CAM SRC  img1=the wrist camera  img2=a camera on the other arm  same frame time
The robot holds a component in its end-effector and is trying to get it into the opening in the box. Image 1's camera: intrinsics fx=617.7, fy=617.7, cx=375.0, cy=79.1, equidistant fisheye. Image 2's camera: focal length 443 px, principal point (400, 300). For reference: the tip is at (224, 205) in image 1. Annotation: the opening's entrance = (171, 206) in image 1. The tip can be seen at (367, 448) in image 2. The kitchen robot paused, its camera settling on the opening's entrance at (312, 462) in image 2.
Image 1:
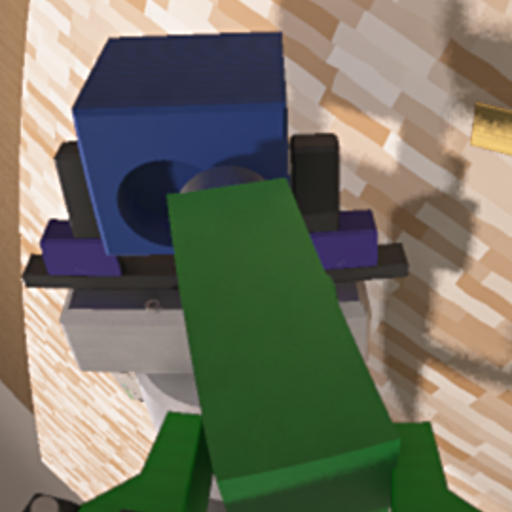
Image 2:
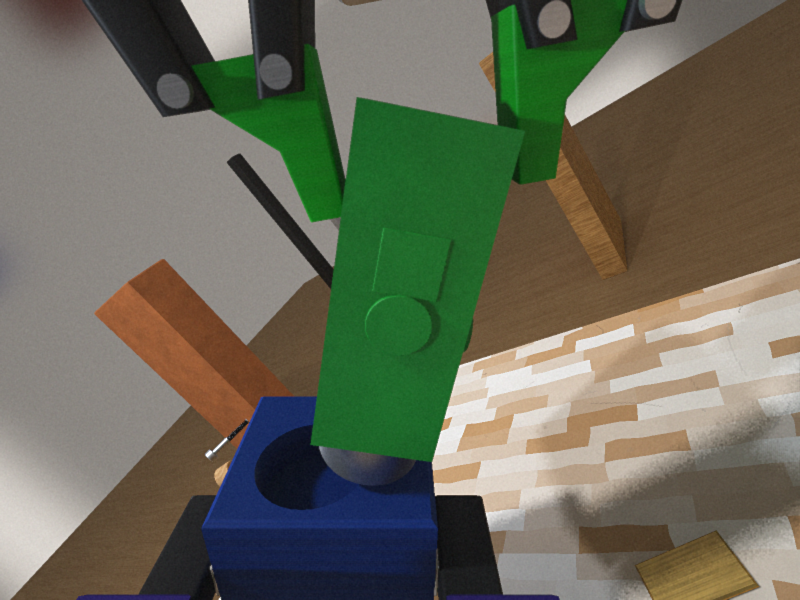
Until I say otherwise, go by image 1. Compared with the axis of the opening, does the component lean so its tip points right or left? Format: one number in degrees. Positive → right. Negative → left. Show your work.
Tip at (224, 205)
50 mm back along its center line: (269, 368)
If it were straight, that would be at (219, 377)
The difference has a component of 48.5 px right
At about 5.58 px/mm, that's 48.5 / 5.58 = 8.7 mm
Its back end leans asin(8.7 / 50) = 10° that way, so its tip points left
Answer: -10
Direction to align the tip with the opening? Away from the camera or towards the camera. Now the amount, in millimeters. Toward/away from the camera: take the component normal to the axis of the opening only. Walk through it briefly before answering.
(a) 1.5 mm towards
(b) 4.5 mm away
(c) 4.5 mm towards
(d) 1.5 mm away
Image 1: tip at (224, 205), opening at (171, 206)
Image 2: tip at (367, 448), opening at (312, 462)
Let g be the gap along the axis, d the offset away from image 1's camera, and s the offset to the right in image 1
s ≈ 13.0 mm
In image 1 it looks -2.3 mm out along the axis: 0.64 g + 0.77 d - 0.05 s = -2.3
In image 2 it looks 0.8 mm out along the axis: 0.72 g - 0.63 d - 0.31 s = 0.8
Solving: g = 2.8 mm, d = -4.5 mm
Answer: b
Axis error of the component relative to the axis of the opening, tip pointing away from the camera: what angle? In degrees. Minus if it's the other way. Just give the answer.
3
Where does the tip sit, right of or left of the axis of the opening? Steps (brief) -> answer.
Tip at (224, 205), opening at (171, 206)
Gap along the axis ≈ 2.8 mm
Pushed straight in, it lands at (225, 198)
Its miss has a component of 52.9 px right
Scale that way ≈ 4.06 px/mm
Offset = 52.9 / 4.06 = 13.0 mm
Answer: right
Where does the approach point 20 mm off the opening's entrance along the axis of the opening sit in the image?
(162, 262)
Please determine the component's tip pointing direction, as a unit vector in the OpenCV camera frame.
[-0.34, -0.42, 0.84]
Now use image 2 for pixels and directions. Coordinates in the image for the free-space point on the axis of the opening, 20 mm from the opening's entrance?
(305, 396)
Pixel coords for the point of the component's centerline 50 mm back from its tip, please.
(405, 259)
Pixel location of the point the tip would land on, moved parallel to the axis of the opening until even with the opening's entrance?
(368, 456)
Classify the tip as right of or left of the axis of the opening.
right
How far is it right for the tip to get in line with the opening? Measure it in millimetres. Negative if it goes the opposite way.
-13.8
